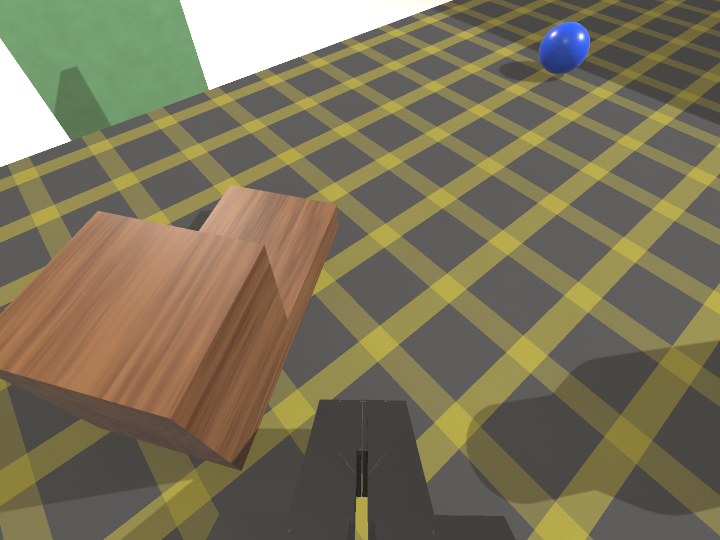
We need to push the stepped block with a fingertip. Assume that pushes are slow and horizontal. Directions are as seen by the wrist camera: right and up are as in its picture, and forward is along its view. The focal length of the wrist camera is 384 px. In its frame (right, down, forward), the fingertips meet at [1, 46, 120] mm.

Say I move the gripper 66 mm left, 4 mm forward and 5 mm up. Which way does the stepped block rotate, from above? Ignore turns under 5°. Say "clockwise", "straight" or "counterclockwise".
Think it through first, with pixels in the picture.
The push goes from [362, 418] to [157, 398].
In the picture, it goes mostly left.
The center of mass is at [201, 315]. Projected to the push's height, it's at [209, 327].
The push's line passes below the center of mass.
Pushing left, below the center of mass, turns it clockwise.
Answer: clockwise
